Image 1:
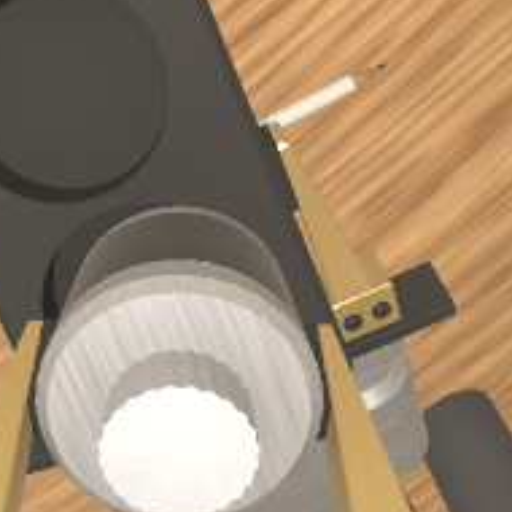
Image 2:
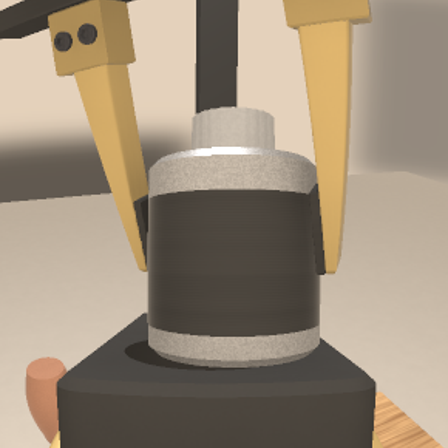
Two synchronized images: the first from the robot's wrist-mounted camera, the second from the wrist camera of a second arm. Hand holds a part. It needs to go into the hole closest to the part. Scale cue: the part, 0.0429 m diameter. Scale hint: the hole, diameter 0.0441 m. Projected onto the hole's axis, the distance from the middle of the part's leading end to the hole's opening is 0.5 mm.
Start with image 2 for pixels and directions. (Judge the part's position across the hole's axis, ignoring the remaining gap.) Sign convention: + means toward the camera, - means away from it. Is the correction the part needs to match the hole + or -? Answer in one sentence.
The correction is -.

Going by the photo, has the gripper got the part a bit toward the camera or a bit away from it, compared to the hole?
A bit toward the camera, 2.0 mm.

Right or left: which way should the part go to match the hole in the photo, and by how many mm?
Left, 5.9 mm

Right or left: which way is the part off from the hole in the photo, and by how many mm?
Right, 5.9 mm
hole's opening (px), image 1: [149, 307]
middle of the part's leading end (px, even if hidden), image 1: [180, 306]
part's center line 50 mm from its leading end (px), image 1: [179, 424]
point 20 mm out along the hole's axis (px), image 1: [145, 345]
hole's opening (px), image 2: [210, 349]
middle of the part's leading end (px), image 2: [233, 349]
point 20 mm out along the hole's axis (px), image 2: [210, 272]
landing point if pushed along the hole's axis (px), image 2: [233, 351]
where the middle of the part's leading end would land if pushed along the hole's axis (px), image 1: [180, 306]

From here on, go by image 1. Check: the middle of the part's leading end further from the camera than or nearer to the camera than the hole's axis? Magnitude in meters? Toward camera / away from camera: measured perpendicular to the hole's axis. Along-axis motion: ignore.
nearer, 0.0008 m

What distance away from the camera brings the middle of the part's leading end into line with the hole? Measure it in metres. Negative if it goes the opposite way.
+0.0008

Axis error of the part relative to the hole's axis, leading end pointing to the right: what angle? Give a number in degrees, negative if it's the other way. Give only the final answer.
0
